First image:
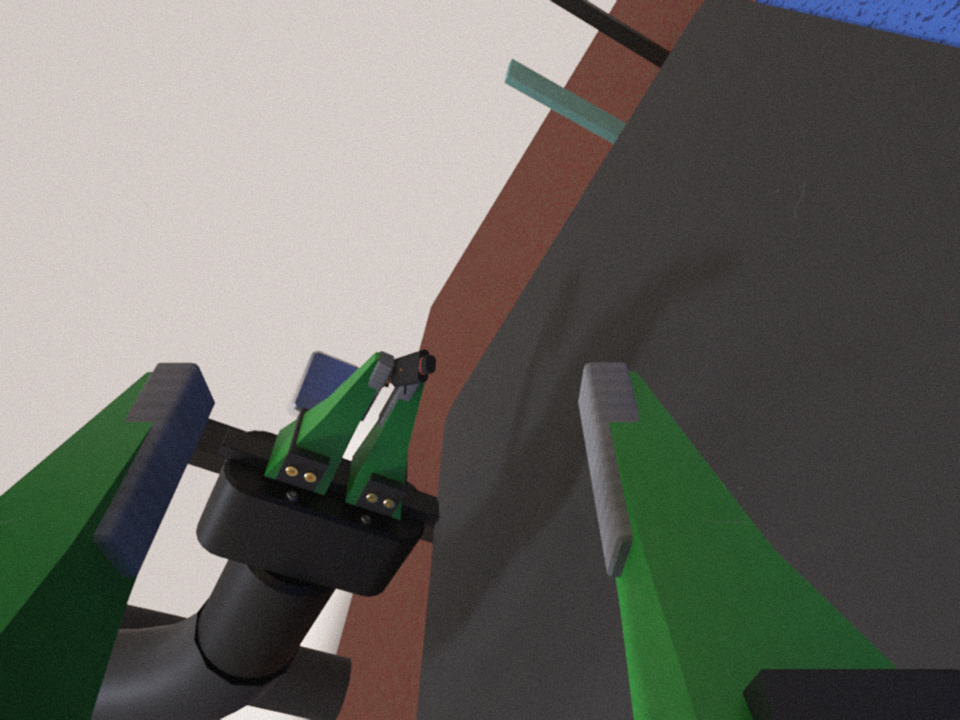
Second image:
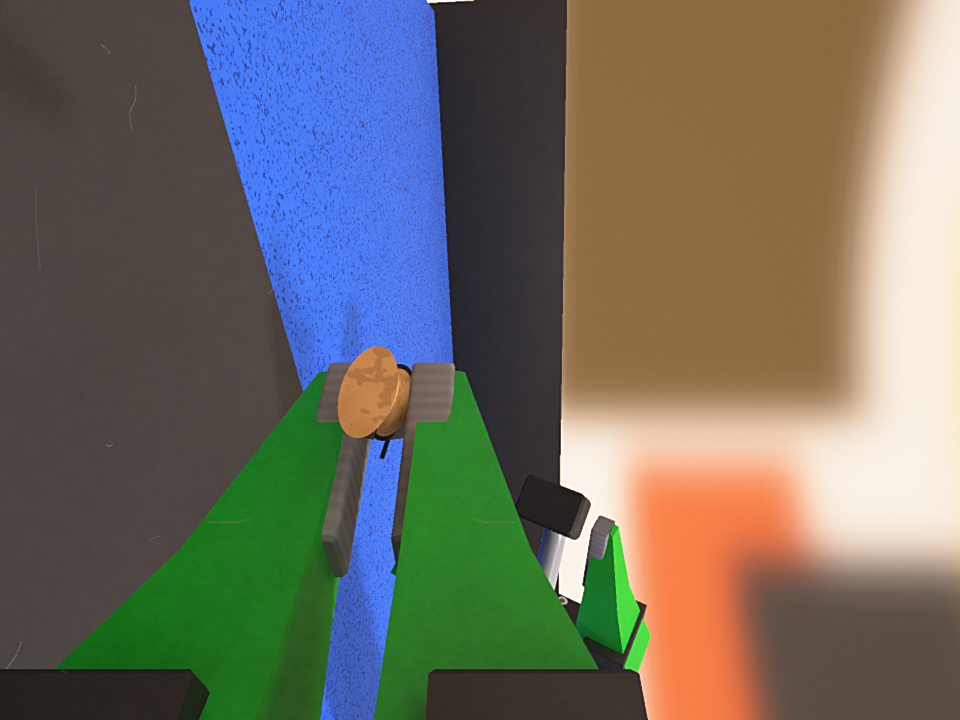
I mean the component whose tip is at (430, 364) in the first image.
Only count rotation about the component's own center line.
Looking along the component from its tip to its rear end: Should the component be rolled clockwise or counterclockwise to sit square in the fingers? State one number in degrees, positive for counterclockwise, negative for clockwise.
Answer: -17
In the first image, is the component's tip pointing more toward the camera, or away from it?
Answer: toward
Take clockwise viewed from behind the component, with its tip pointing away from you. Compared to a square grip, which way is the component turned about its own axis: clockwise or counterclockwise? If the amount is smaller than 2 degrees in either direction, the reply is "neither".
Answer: clockwise
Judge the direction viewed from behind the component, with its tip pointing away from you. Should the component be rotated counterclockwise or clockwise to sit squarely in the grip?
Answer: counterclockwise
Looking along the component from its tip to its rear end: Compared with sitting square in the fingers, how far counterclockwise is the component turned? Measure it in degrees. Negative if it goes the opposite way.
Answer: 17
